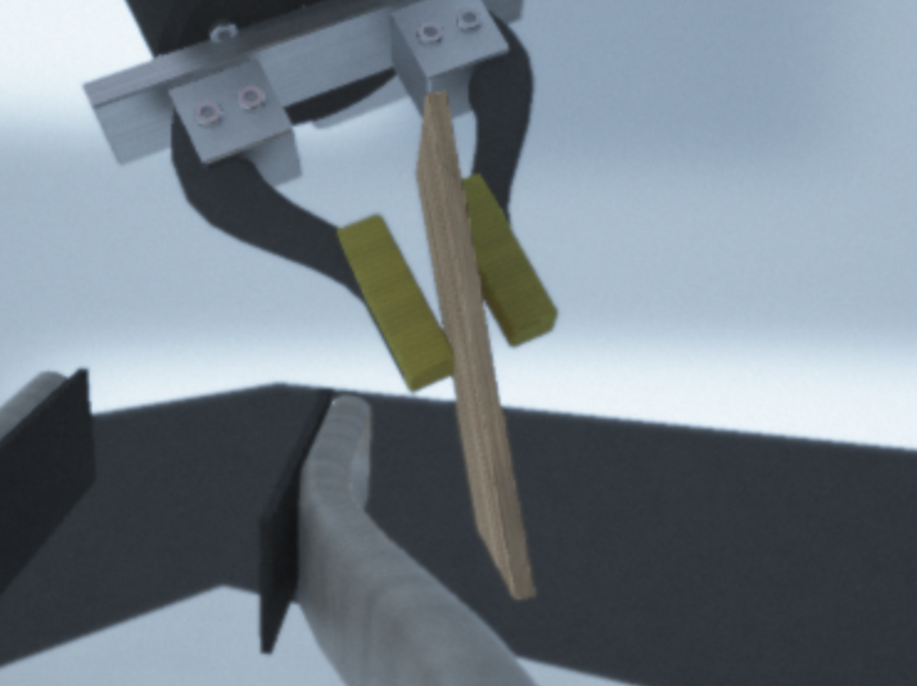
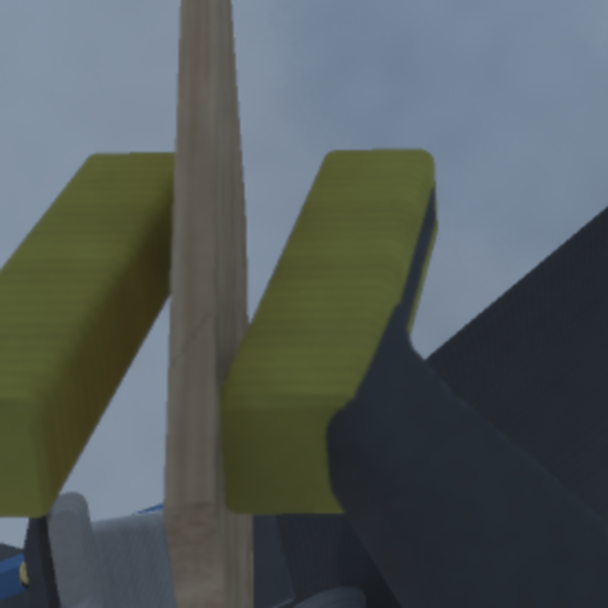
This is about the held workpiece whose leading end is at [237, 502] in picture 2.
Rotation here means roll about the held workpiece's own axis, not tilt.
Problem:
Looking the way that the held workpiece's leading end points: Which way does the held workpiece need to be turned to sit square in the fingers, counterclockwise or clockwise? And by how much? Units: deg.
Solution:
Clockwise, 14 degrees
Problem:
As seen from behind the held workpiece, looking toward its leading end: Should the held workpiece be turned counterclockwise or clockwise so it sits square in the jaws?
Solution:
Clockwise
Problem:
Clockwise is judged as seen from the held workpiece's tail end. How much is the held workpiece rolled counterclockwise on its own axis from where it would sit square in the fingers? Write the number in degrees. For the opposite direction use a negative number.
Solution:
14
